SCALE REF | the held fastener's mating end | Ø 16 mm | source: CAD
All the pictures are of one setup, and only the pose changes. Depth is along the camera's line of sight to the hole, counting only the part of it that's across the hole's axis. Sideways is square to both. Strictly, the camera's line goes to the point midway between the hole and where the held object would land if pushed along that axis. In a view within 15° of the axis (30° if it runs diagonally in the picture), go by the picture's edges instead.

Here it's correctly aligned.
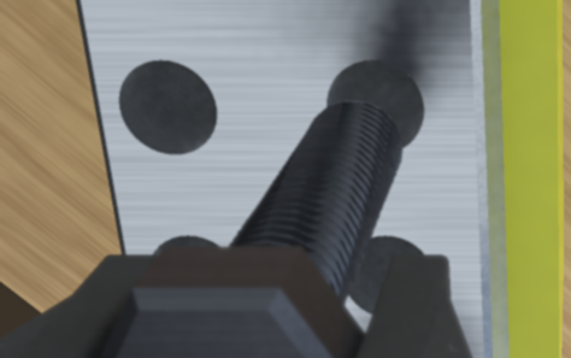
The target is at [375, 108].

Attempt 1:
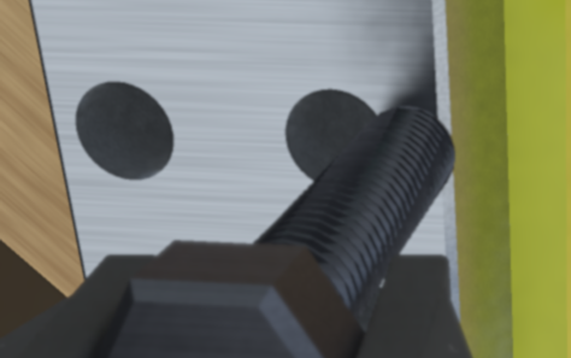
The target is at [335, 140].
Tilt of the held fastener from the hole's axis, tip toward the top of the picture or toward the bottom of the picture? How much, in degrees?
Down, 1°
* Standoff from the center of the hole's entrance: 3 mm

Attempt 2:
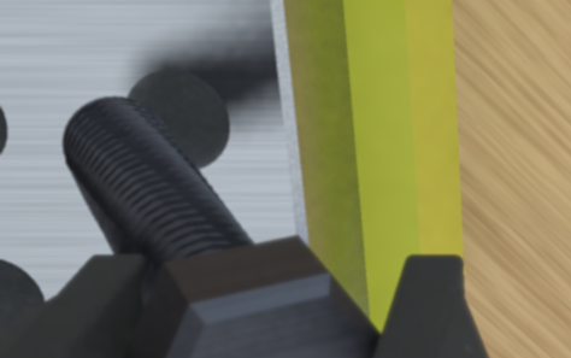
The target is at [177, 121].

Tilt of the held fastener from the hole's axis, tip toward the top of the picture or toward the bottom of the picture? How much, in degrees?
Up, 3°
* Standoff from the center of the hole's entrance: 13 mm

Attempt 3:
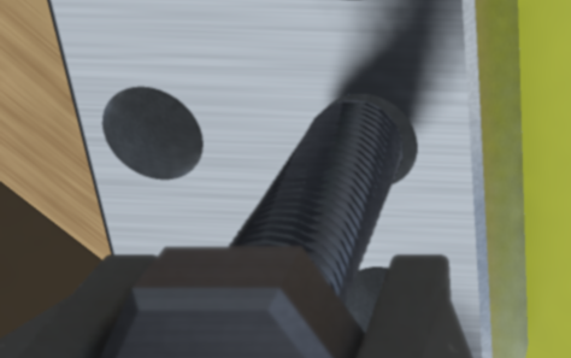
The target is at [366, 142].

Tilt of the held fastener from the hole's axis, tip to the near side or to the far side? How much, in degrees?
Far side, 9°
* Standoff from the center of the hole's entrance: 6 mm

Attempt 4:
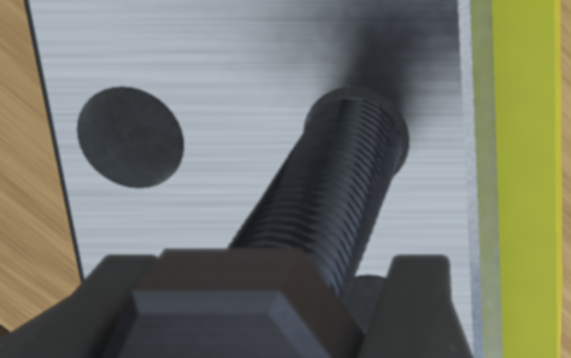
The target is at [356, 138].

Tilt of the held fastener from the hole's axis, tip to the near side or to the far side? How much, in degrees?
0°
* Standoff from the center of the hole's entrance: 1 mm

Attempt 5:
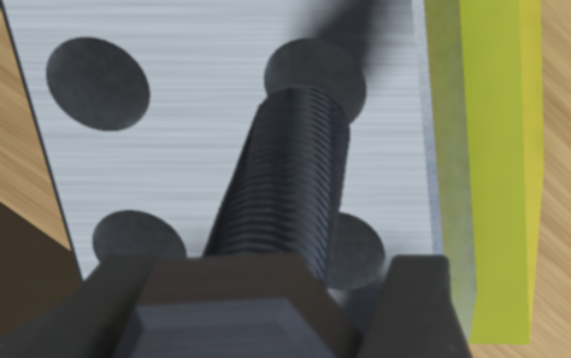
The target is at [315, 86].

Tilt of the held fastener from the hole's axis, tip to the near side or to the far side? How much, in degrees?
Far side, 9°
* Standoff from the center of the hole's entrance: 13 mm

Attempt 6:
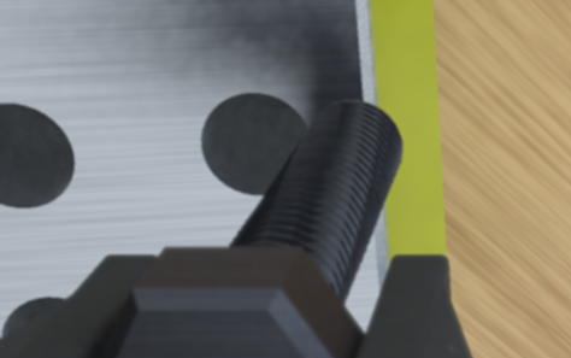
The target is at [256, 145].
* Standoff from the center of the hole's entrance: 1 mm

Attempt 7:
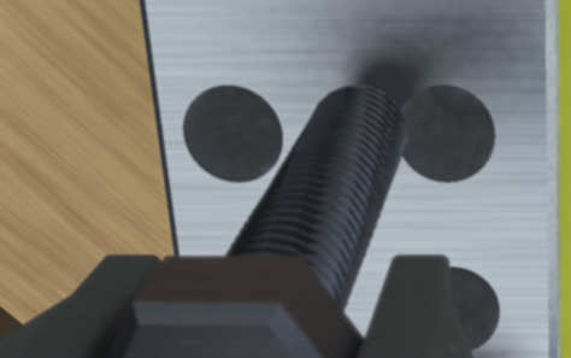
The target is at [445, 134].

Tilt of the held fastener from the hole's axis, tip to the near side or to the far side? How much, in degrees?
Near side, 6°
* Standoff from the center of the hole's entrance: 14 mm
